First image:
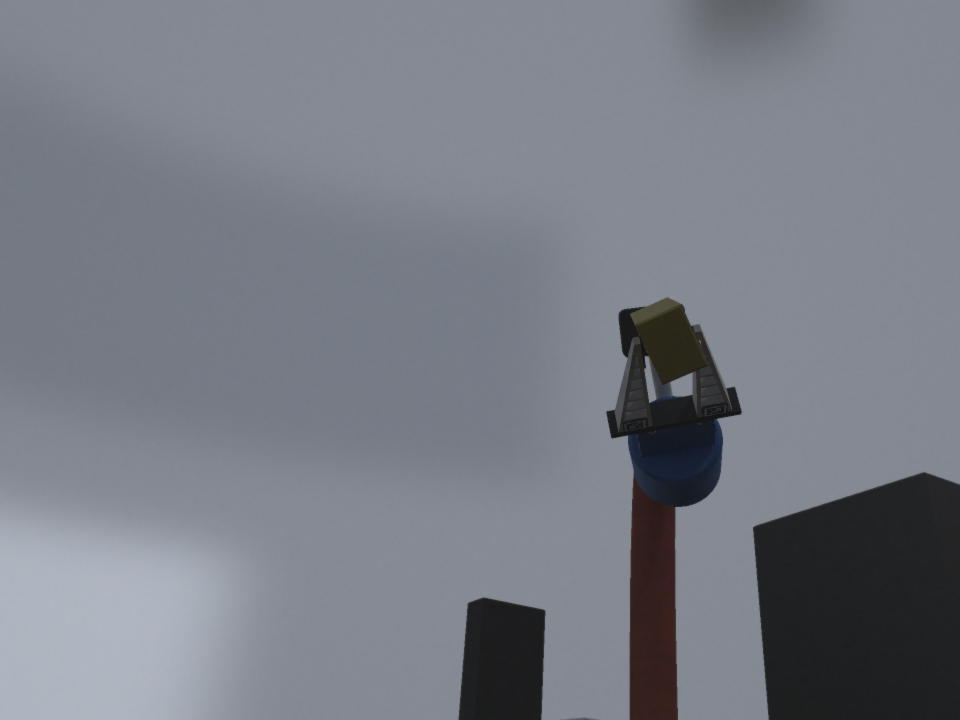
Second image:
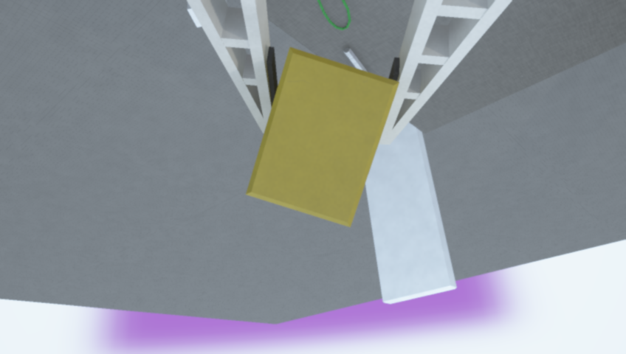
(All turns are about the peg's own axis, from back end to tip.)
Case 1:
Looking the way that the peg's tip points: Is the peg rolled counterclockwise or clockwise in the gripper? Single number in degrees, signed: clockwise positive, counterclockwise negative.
+13
